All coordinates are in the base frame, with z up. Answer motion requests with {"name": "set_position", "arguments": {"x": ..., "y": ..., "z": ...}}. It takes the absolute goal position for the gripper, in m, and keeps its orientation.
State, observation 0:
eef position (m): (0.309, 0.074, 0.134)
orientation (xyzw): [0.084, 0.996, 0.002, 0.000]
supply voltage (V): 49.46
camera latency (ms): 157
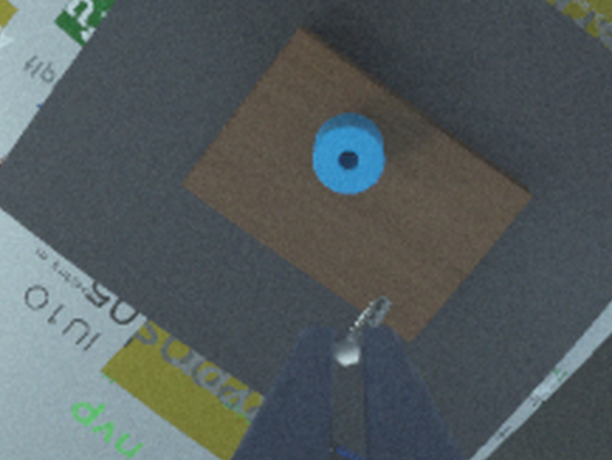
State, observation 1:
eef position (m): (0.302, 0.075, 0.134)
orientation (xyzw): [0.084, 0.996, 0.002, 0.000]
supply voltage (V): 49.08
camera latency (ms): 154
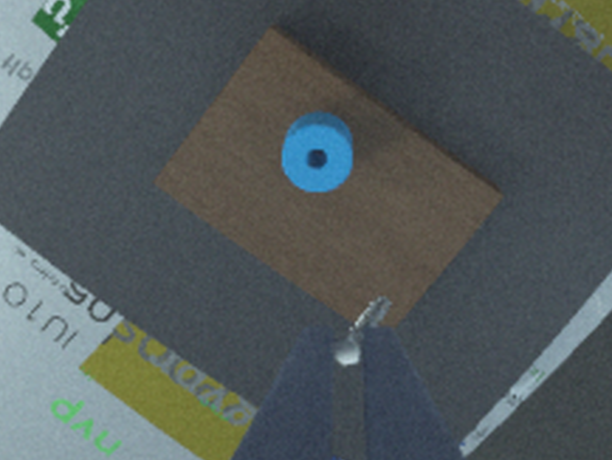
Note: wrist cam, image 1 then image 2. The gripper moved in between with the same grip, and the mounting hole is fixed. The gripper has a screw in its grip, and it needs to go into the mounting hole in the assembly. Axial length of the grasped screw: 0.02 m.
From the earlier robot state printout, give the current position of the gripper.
(0.302, 0.075, 0.134)
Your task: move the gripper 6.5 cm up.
{"name": "set_position", "arguments": {"x": 0.302, "y": 0.075, "z": 0.199}}
